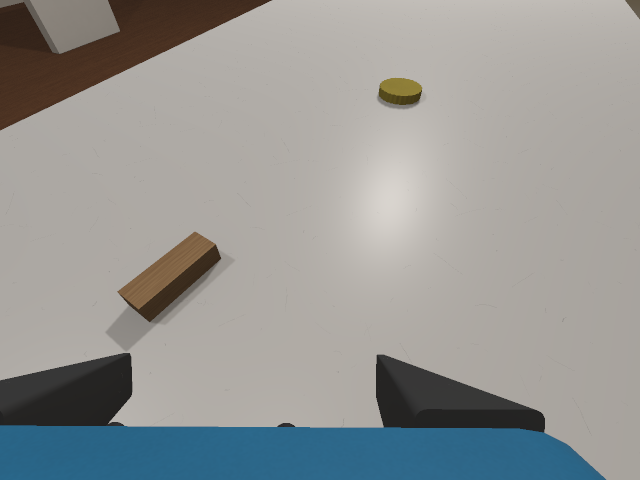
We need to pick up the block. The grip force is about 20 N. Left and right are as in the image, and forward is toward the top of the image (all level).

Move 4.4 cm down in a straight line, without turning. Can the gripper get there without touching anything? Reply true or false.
true
